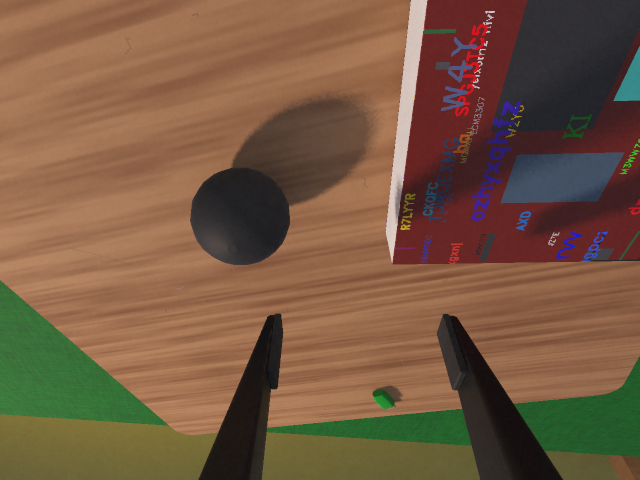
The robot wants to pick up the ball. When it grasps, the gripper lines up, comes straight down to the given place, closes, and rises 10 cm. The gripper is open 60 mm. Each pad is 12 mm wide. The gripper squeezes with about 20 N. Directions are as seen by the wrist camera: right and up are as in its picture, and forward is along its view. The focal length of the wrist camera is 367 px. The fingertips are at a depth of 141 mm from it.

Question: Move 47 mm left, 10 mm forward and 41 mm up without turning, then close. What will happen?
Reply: It's held firmly, and lifts cleanly.

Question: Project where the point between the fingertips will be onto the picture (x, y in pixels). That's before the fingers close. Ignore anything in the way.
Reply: (242, 216)

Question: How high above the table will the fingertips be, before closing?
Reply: 20 mm

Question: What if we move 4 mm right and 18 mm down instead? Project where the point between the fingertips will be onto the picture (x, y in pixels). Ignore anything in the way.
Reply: (371, 369)

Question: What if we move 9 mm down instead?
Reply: (360, 346)
